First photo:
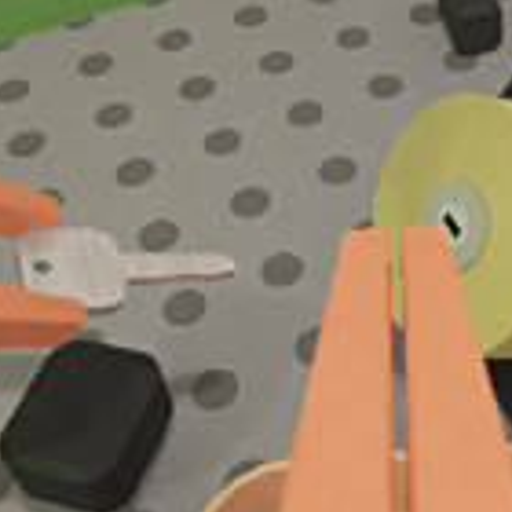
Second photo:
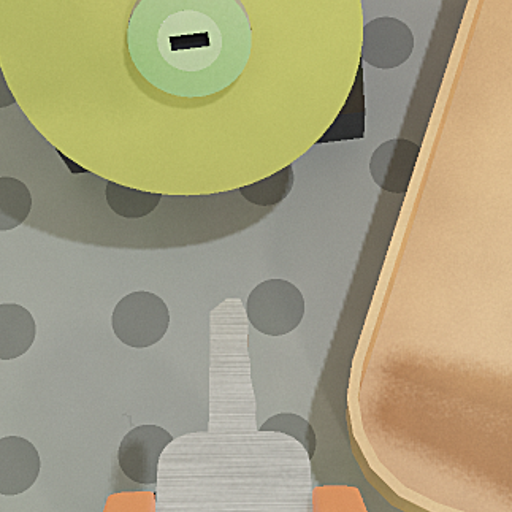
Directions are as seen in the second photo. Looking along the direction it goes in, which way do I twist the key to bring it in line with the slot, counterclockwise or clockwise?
Twist it 7° counterclockwise.
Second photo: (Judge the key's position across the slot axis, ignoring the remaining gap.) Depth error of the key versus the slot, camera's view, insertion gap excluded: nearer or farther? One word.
farther
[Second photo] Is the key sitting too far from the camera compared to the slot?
Yes
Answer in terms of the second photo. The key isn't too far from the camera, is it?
Yes, it is.
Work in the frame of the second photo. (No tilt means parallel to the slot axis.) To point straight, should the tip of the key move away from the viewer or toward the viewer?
away
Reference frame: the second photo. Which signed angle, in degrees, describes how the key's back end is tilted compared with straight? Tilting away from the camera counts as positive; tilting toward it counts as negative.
+6°
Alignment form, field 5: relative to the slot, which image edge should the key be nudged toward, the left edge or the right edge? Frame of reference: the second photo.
Left edge
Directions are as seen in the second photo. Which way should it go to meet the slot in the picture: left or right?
Left
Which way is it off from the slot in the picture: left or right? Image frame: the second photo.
Right
